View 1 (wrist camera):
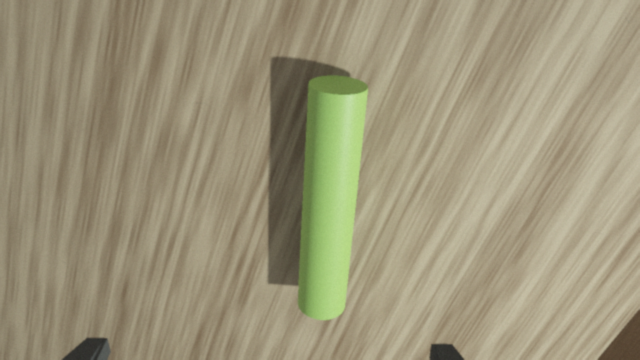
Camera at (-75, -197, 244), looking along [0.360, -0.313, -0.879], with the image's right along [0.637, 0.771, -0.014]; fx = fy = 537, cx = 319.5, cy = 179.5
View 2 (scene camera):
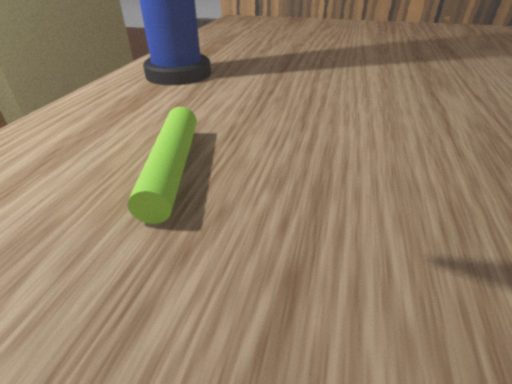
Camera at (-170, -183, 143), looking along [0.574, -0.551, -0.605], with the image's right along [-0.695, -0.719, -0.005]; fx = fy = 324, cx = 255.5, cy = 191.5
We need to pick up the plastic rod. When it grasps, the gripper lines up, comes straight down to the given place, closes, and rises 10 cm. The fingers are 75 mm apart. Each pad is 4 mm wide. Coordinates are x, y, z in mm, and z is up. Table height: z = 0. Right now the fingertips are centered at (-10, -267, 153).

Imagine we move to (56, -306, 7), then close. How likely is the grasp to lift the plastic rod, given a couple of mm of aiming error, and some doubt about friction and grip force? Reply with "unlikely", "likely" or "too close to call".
likely
